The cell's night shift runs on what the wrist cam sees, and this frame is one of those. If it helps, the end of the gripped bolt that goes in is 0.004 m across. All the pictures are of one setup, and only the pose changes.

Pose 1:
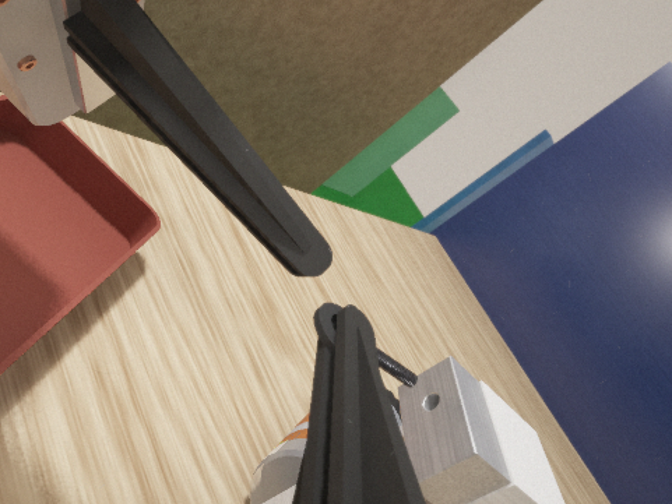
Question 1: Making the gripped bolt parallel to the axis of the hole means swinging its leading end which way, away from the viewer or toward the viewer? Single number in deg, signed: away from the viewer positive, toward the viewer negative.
3

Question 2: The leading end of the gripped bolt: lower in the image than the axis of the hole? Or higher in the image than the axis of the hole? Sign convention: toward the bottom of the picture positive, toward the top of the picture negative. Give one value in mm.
-0.8

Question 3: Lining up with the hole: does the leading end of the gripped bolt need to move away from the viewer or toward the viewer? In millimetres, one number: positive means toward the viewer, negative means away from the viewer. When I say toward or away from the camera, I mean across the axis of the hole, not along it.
1.6
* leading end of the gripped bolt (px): [412, 381]

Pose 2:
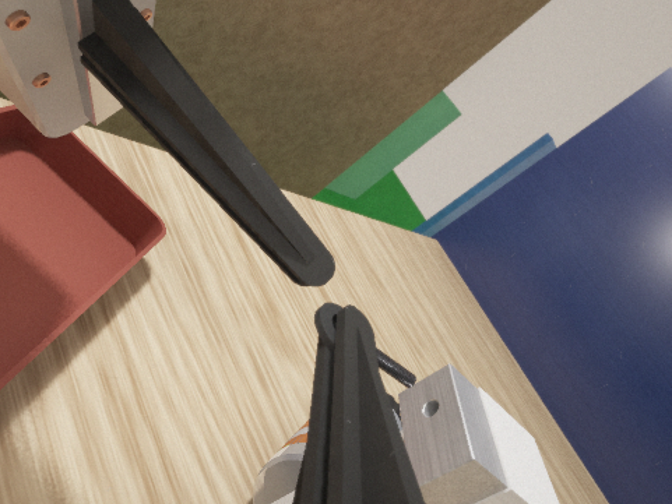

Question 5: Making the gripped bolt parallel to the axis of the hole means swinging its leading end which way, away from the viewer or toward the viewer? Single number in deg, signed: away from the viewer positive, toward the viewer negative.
2

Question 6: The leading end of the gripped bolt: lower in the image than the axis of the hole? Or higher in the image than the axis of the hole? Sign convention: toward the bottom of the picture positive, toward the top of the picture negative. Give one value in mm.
-1.9

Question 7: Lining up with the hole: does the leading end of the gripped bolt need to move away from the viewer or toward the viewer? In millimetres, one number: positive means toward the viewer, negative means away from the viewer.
-0.9
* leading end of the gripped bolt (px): [411, 381]

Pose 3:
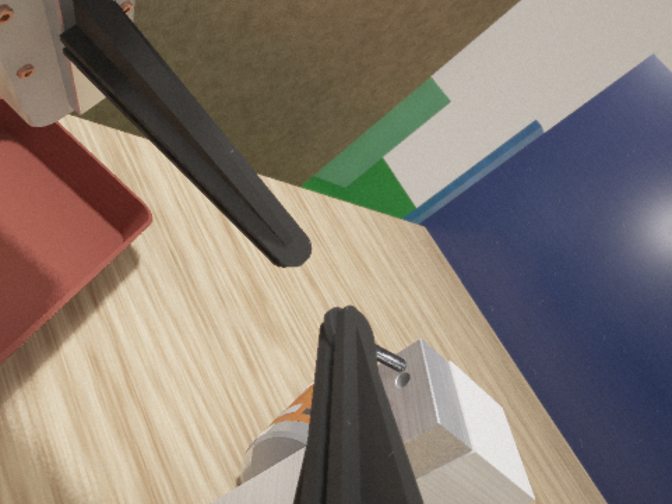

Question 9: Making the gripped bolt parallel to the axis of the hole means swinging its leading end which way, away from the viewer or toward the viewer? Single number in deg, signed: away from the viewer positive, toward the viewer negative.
-18

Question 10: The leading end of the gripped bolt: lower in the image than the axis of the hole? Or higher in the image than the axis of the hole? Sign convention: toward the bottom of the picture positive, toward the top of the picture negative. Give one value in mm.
-2.8

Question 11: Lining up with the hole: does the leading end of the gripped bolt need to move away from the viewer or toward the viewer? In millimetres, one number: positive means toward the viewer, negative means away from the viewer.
-3.5
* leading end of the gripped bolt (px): [400, 365]

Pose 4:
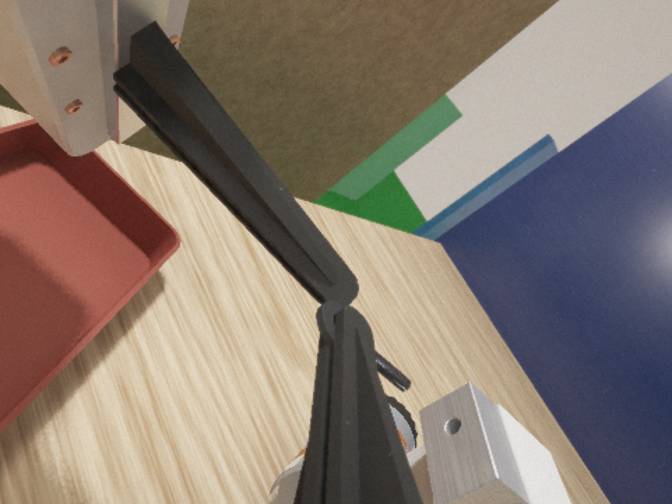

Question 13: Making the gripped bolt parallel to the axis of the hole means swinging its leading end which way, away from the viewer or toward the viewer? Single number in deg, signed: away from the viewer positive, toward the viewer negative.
0

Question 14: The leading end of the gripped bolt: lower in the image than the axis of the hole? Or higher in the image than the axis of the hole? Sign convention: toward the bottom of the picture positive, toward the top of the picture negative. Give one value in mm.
0.0

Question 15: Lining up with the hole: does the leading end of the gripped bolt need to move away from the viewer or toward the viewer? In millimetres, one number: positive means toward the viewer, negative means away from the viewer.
0.0
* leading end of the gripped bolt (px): [405, 385]

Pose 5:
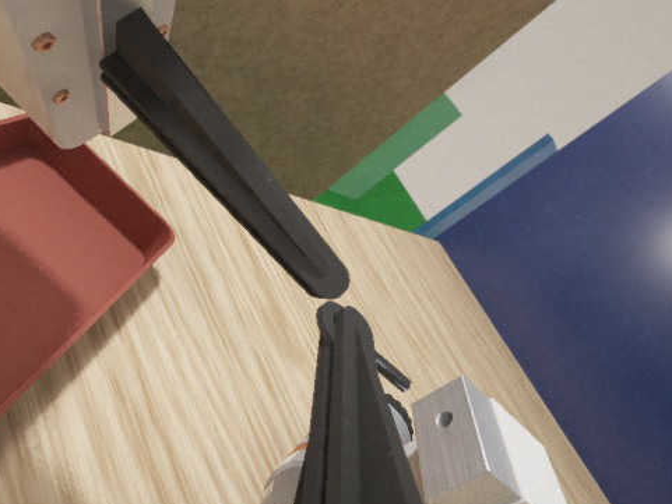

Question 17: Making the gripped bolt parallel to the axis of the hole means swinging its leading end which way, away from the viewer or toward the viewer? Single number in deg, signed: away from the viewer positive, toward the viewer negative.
0

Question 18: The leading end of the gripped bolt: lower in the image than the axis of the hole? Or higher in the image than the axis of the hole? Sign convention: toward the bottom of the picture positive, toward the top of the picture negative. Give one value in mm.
0.0

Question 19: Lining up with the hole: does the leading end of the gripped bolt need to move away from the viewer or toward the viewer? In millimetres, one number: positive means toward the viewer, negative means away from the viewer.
0.0
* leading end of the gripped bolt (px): [405, 385]

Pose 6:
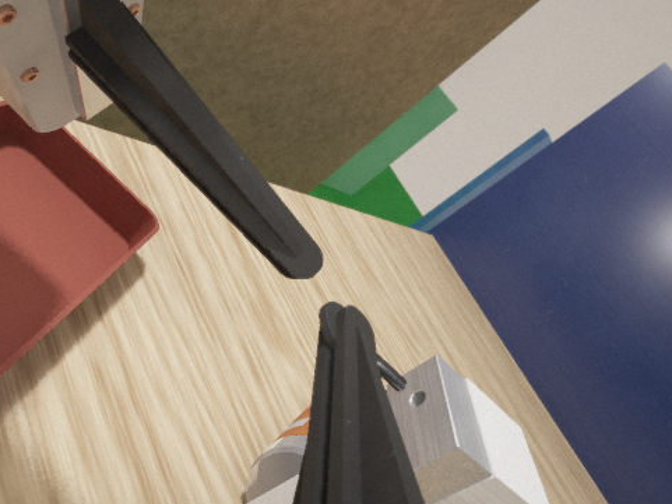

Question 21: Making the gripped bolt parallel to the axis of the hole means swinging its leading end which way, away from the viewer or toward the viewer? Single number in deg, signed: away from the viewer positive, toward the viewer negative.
-4

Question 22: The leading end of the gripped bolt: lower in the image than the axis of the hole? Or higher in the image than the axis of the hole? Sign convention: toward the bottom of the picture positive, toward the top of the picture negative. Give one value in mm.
0.2

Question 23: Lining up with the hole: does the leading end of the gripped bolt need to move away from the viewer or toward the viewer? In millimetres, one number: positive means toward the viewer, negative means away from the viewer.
-1.6
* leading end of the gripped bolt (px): [401, 385]
